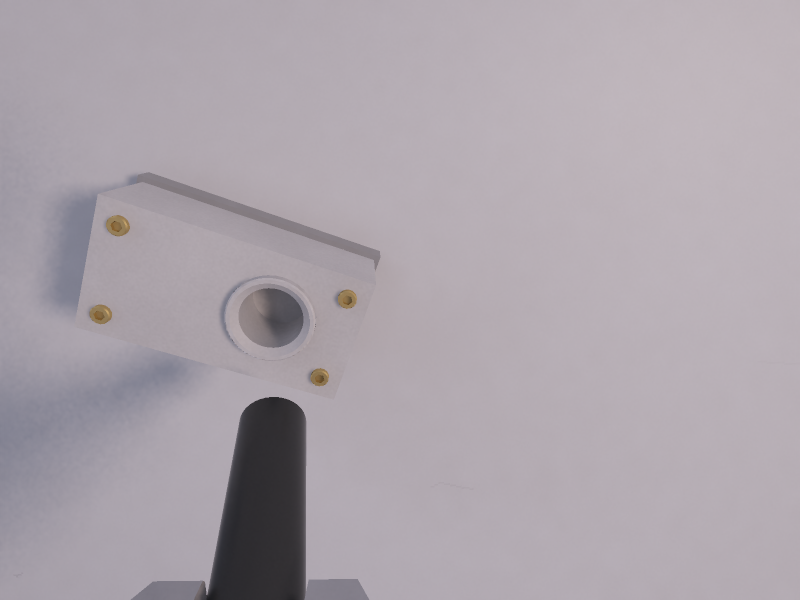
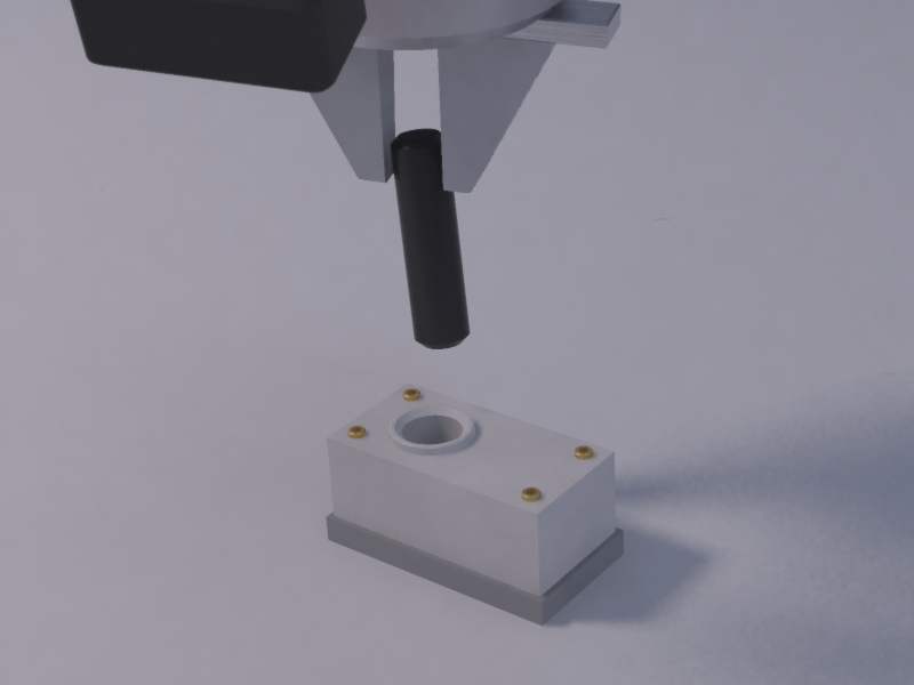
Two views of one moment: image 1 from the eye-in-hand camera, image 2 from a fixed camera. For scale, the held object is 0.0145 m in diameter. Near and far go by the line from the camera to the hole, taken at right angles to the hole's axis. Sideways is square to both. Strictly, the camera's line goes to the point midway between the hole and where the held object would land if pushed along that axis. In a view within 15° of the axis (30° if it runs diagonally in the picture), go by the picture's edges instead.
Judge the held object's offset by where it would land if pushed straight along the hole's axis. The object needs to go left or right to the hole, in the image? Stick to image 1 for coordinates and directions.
Left

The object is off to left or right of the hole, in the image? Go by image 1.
Right

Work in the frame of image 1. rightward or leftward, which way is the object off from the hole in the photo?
rightward

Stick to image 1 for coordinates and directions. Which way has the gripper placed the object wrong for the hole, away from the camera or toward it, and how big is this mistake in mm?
Away from the camera, 16 mm.

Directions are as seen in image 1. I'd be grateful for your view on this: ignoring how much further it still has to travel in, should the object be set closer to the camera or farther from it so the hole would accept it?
closer

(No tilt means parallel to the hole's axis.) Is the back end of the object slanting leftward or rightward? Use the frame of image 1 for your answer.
It slants rightward.

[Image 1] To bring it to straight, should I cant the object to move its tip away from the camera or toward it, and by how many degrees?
Tip away from the camera, 4°

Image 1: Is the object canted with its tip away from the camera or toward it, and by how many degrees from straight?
Tip toward the camera, 4°

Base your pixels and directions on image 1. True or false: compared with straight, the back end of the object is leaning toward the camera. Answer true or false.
false
